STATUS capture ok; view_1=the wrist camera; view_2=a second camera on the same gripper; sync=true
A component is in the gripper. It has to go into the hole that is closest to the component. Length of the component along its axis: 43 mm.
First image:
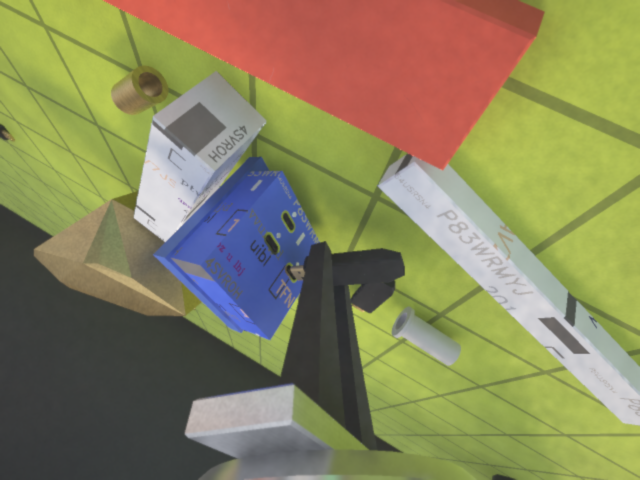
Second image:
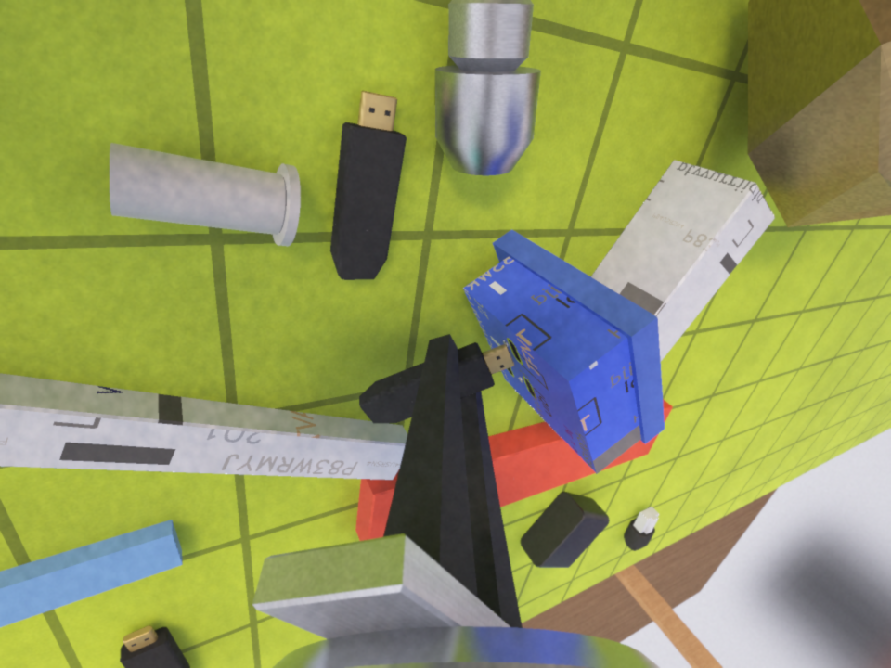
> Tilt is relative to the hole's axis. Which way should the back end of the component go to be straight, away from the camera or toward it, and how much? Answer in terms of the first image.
Toward the camera, 10.7 degrees.
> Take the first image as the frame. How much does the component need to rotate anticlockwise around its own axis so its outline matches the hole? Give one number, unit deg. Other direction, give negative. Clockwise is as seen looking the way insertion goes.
-1.9
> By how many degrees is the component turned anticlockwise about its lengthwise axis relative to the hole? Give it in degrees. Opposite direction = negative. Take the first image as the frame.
+1.9
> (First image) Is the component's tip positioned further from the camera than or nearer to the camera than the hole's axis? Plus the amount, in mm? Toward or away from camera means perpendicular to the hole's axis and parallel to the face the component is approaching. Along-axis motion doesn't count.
0.0 mm
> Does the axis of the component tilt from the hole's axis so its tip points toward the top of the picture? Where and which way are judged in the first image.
No
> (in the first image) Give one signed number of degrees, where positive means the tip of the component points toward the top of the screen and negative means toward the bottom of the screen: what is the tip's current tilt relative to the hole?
-15.8
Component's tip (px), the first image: [294, 273]
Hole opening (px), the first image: [291, 272]
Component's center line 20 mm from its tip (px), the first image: [341, 269]
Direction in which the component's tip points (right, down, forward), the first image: [-0.92, 0.11, 0.37]
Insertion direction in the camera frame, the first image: [-0.81, -0.12, 0.58]
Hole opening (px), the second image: [514, 351]
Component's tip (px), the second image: [510, 354]
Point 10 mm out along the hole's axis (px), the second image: [485, 372]
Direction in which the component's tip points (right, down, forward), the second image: [0.92, -0.37, -0.11]
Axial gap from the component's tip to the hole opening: 1.5 mm
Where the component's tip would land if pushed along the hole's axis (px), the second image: [515, 351]
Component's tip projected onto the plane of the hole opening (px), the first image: [291, 272]
